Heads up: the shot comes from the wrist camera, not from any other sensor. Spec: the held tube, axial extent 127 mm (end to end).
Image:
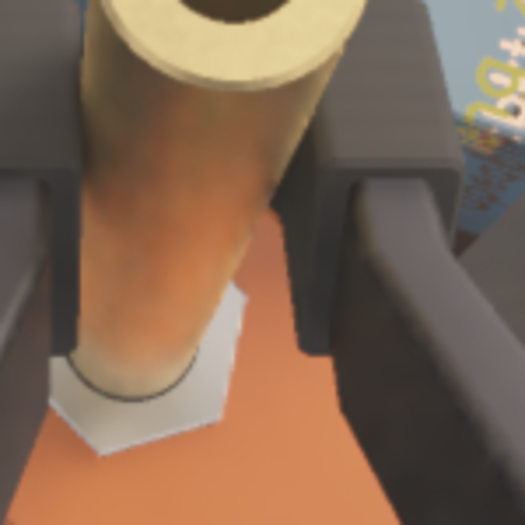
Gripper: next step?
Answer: It's lined up and straight, so push it straight in.
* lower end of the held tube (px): (131, 326)
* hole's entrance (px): (130, 328)
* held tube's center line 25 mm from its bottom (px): (142, 287)
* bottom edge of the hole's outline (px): (131, 402)
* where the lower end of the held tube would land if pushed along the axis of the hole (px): (131, 327)
